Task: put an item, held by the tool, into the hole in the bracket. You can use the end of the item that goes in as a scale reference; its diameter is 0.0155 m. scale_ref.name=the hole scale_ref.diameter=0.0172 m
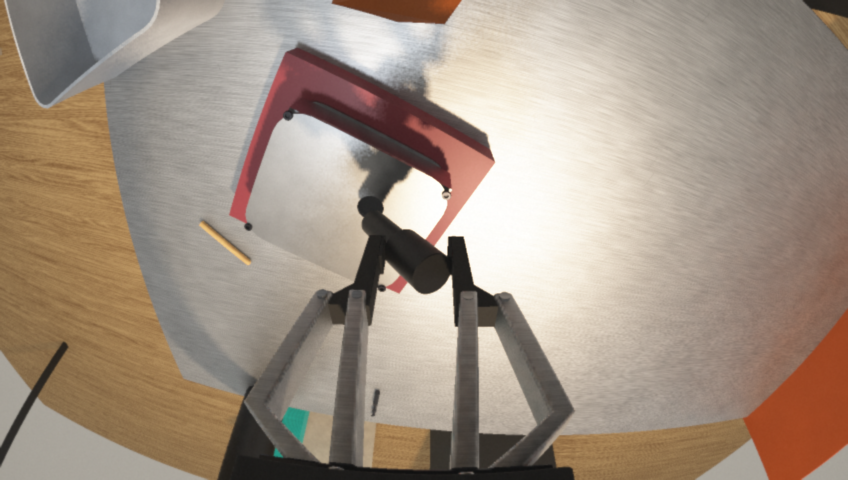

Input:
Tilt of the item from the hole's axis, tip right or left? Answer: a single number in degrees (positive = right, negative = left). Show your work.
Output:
Tip at [372, 222]
50 mm back along its center line: [414, 258]
If it were straight, that would be at [359, 276]
The difference has a component of 48.7 px right
At about 2.01 px/mm, that's 48.7 / 2.01 = 24.2 mm
Its rear end leans asin(24.2 / 50) = 29° that way, so its tip points left
=> -29

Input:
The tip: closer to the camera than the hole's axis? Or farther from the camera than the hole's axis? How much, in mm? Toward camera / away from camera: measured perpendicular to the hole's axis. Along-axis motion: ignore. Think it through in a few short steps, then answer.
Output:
Tip at [372, 222], hole at [370, 207]
Gap along the axis ≈ 15.1 mm
Pushed straight in, it lands at [375, 209]
Its miss has a component of 0.3 px farther from the camera
Scale that way ≈ 1.35 px/mm
Offset = 0.3 / 1.35 = 0.2 mm
=> Farther, 0.2 mm

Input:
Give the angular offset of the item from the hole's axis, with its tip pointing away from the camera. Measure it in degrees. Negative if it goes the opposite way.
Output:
17

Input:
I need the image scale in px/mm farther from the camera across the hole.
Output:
1.4

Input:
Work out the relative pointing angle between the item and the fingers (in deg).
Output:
33°

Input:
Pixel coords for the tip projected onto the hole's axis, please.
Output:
[367, 220]
